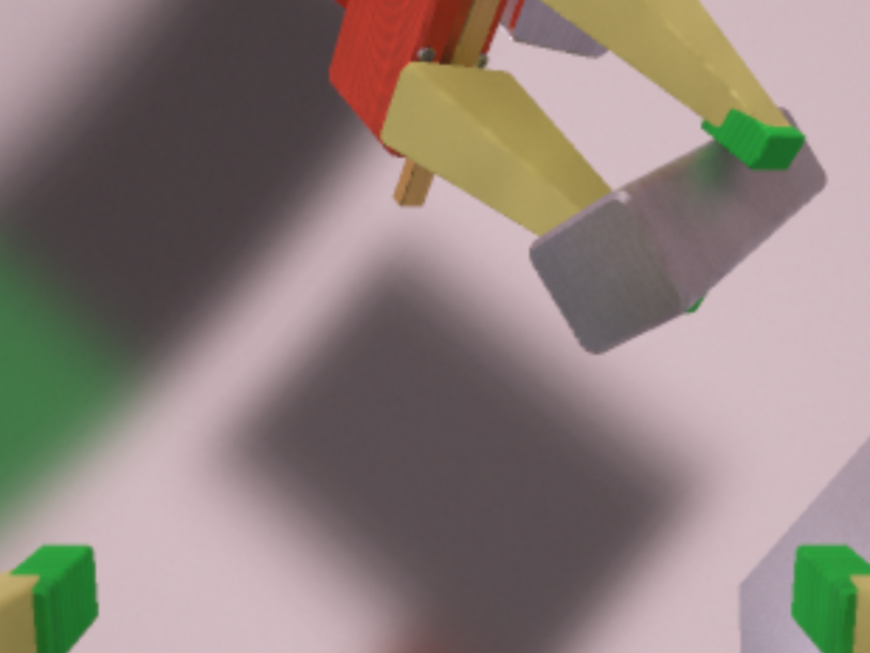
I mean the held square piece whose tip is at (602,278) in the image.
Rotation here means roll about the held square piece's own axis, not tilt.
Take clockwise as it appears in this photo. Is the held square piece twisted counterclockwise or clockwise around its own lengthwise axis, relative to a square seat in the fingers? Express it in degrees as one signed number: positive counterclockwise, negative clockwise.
-29
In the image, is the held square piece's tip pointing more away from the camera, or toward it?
Toward
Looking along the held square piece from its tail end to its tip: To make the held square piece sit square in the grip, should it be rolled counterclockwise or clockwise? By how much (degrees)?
29 degrees clockwise
